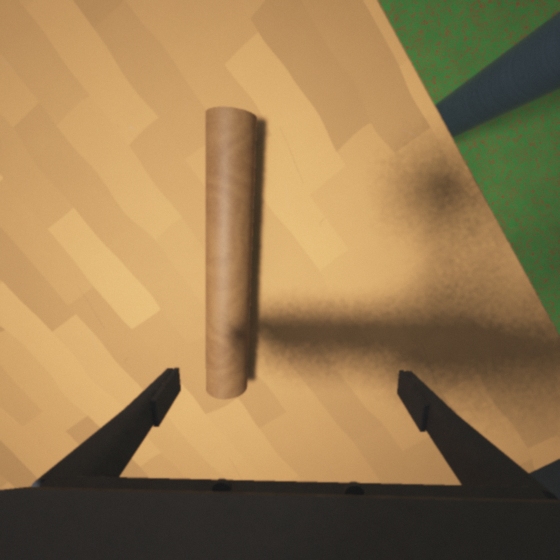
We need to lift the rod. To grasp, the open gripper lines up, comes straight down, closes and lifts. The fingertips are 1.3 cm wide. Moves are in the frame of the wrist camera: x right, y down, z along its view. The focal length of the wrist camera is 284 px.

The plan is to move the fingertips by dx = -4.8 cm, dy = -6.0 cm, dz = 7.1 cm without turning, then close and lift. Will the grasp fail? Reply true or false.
false

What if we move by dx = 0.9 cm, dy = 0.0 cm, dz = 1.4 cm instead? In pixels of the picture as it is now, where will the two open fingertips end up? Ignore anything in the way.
(205, 370) and (403, 372)

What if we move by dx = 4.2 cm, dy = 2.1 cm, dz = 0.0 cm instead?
(261, 419) and (480, 423)

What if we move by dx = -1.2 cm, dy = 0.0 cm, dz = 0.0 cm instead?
(157, 378) and (374, 381)

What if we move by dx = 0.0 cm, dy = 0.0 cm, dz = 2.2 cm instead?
(193, 365) and (382, 368)
